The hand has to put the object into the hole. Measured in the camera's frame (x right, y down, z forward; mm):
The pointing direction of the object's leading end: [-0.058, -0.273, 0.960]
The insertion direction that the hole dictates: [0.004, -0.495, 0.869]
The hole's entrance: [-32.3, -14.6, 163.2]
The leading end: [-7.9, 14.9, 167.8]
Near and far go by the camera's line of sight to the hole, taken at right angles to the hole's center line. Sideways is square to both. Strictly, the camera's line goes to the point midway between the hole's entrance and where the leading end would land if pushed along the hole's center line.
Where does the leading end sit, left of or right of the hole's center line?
Right

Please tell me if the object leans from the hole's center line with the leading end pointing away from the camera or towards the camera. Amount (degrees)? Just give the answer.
14 deg away

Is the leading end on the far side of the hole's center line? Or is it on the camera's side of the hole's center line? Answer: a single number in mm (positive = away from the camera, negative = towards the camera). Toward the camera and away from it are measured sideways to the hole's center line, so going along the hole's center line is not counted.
21
